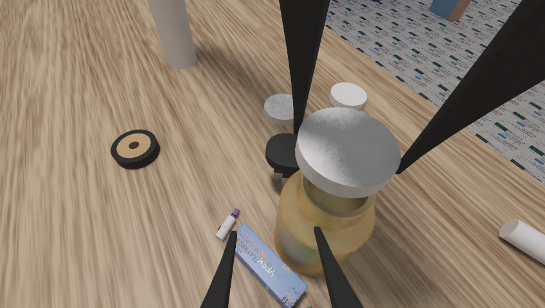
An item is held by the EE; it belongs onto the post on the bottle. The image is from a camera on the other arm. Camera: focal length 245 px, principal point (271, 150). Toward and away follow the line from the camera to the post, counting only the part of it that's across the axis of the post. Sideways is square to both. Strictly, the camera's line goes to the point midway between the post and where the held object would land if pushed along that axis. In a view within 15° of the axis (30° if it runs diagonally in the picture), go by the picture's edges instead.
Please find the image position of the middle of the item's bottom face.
(342, 155)
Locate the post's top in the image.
(338, 183)
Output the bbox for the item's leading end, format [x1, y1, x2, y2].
[295, 121, 391, 198]
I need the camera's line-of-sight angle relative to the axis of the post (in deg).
35 degrees
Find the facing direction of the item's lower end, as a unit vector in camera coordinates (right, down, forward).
[-0.05, 0.61, 0.79]
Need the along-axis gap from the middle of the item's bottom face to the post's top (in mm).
26.7 mm
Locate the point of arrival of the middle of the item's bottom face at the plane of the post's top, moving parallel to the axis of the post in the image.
(330, 180)
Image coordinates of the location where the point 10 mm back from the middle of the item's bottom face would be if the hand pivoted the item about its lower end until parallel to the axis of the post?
(347, 143)
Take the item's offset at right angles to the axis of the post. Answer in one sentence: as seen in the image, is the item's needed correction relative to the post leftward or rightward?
Its needed correction is rightward.
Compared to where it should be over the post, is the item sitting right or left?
left
